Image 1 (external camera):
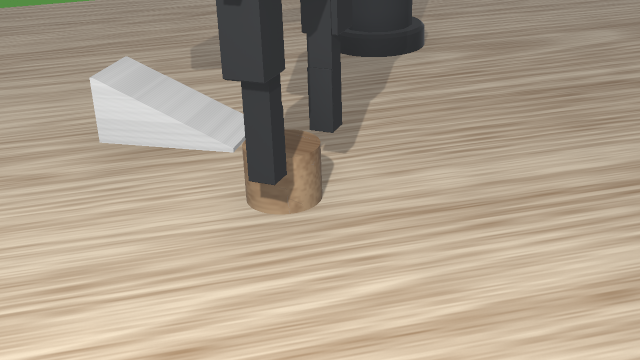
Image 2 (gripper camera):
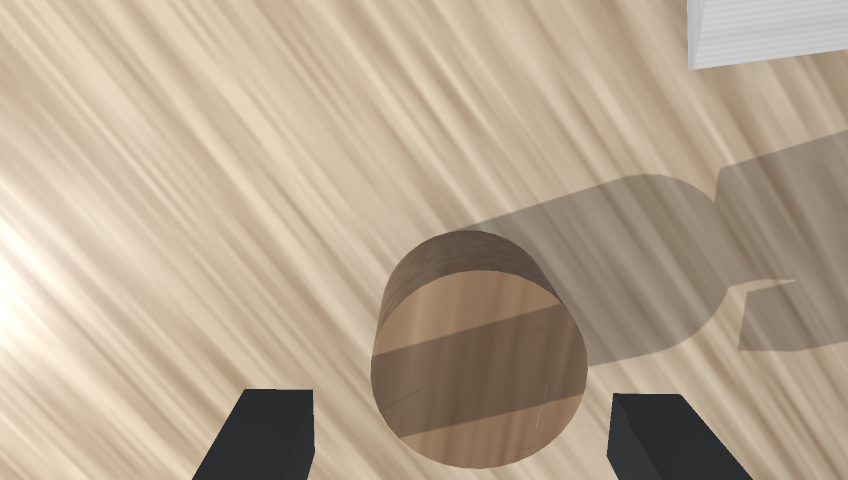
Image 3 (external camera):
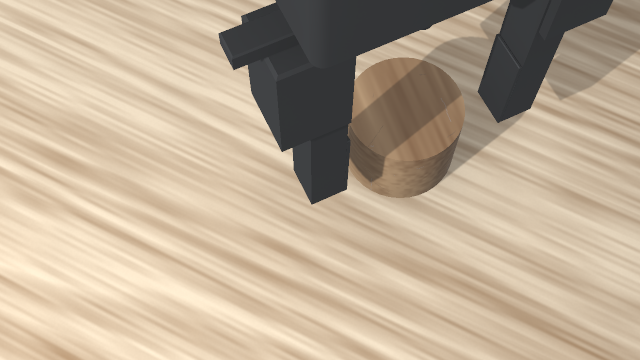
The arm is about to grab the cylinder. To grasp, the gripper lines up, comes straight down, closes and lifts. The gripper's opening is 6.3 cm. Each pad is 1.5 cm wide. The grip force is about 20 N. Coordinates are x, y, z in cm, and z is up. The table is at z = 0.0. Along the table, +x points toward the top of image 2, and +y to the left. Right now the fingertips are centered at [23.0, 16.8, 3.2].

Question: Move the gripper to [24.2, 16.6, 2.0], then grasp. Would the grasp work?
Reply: Yes.

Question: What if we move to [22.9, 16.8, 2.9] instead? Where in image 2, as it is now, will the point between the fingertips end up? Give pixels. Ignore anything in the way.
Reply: [461, 422]

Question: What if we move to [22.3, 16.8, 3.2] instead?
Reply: [461, 451]

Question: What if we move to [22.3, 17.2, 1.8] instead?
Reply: [440, 416]

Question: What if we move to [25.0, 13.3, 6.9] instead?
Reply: [723, 441]

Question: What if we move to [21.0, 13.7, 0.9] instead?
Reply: [575, 444]

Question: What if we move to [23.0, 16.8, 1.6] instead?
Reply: [457, 387]
